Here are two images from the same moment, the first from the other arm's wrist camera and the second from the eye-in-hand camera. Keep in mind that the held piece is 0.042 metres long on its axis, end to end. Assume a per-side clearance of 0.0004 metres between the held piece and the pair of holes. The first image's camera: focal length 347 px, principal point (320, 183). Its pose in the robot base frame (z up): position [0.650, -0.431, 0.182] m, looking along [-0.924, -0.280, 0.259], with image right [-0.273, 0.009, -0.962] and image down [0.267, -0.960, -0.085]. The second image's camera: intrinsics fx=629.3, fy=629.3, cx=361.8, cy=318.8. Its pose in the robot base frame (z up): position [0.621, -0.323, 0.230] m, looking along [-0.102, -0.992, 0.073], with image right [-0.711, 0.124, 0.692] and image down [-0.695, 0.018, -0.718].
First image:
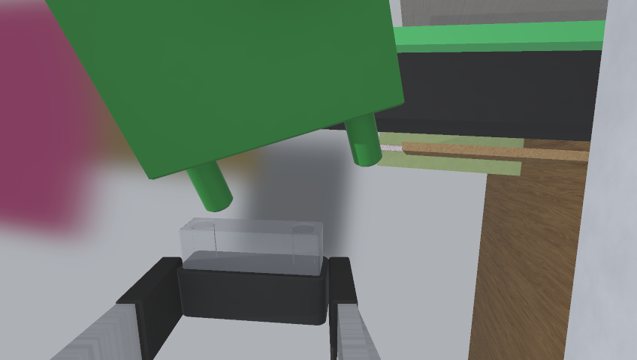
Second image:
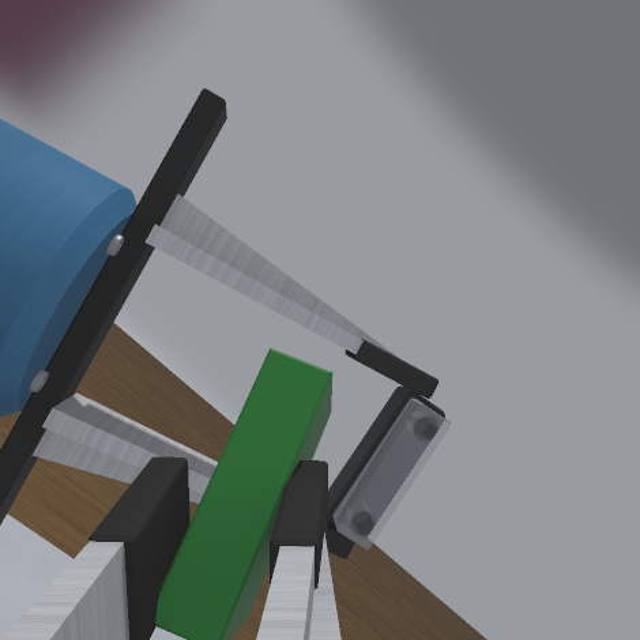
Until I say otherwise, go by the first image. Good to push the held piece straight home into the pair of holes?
No. Tilt the held piece's rear end 17 degrees right and 11 degrees away from the camera, pivoting on its leading end. Twist it 12 degrees clockwise, as seen from its rear end. Move the held piece 8.9 mm left and 26.7 mm away from the camera. Then push it straight in.

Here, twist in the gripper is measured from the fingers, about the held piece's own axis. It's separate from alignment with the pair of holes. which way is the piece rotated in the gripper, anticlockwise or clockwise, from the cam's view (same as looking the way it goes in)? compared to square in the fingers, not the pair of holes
clockwise

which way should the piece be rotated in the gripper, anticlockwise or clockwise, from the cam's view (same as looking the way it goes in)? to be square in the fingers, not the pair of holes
anticlockwise
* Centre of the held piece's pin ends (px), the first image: (294, 183)
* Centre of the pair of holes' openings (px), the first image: (252, 225)
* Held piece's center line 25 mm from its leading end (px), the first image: (239, 28)
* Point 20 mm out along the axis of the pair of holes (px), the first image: (247, 147)
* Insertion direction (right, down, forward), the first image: [0.01, 0.96, 0.28]
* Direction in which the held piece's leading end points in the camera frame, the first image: [0.26, 0.84, 0.47]
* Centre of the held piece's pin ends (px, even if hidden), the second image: (271, 503)
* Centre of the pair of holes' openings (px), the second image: (394, 476)
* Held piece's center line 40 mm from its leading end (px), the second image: (247, 489)
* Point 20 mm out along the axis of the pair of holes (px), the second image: (413, 502)
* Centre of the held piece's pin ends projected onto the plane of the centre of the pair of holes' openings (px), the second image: (272, 479)
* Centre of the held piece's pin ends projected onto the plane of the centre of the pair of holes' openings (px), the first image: (297, 278)
